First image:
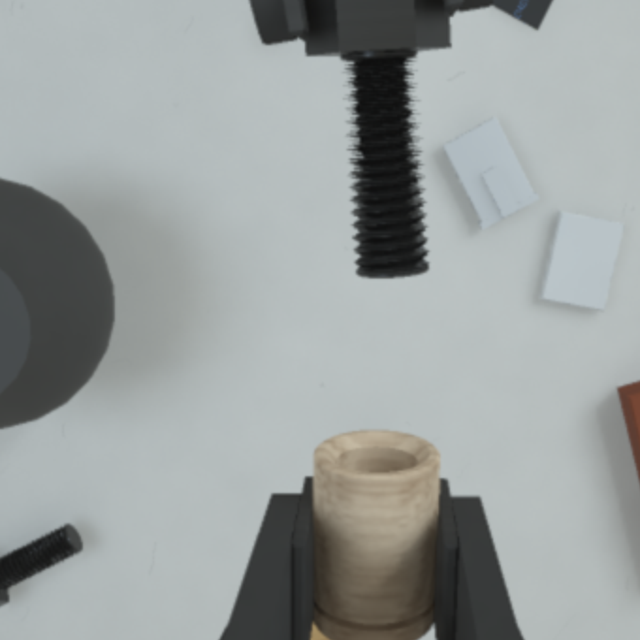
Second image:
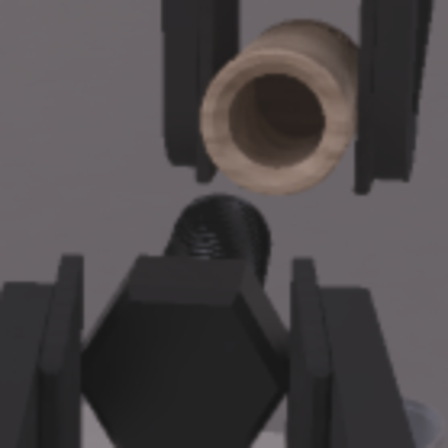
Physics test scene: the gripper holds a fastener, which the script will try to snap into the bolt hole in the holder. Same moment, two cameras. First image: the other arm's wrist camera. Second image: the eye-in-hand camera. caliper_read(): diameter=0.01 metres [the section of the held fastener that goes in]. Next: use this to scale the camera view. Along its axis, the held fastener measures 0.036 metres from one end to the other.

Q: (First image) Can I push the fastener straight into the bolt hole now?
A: Not yet. Swing the fastener's rear end 5° to the right and 4° toward the viewer, pivoting on its tip. Shift the fastener 1.5 mm to the left and 7.4 mm toward the viewer. Then guide it straight in.
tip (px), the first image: (392, 272)
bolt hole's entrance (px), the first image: (377, 451)
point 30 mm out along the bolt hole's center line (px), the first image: (381, 219)
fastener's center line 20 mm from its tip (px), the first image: (382, 114)
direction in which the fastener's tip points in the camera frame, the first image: [0.06, 0.97, 0.23]
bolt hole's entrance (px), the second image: (274, 123)
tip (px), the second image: (222, 239)
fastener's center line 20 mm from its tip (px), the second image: (200, 313)
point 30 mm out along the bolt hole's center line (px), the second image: (225, 186)
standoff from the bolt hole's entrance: 21.8 mm
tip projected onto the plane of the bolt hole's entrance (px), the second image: (258, 188)
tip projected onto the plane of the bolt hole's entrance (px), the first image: (388, 431)
